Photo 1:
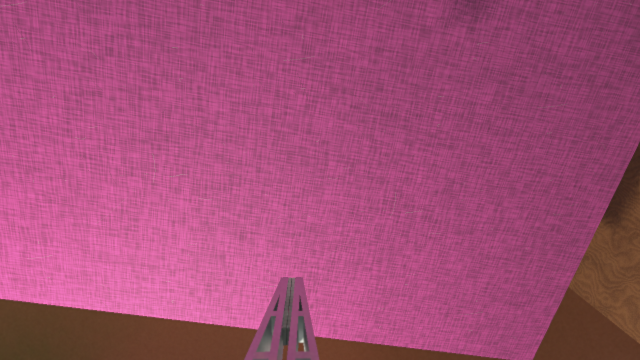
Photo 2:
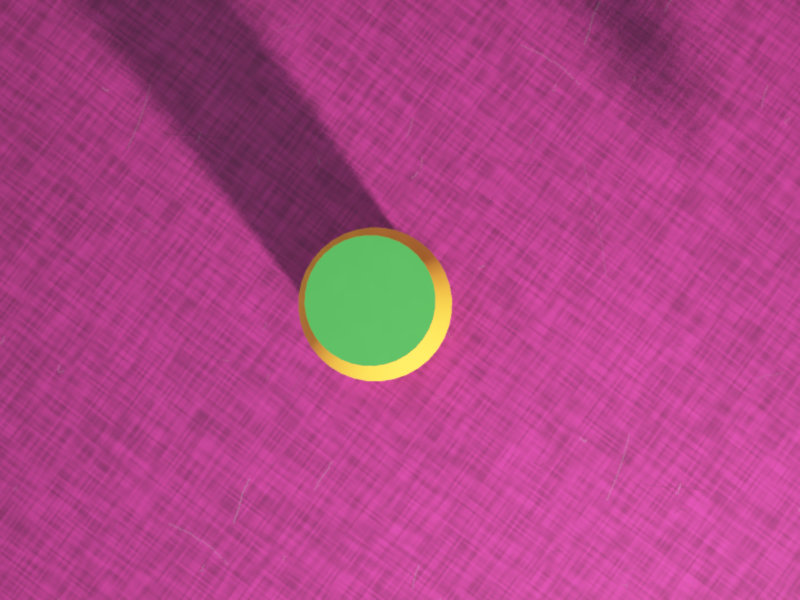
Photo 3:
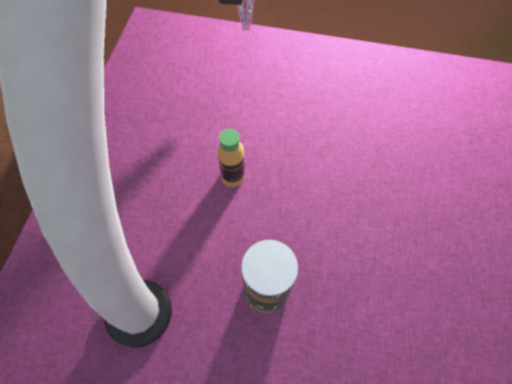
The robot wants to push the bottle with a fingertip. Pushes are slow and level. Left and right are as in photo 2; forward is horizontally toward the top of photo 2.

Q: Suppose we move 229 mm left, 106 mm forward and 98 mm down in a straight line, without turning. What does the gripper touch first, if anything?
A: The bottle
